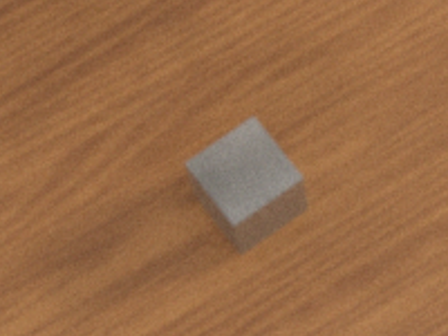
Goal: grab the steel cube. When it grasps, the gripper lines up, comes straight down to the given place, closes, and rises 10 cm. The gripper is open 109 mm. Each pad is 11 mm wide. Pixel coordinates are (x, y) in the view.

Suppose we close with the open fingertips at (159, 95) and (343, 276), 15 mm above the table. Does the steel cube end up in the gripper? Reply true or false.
true
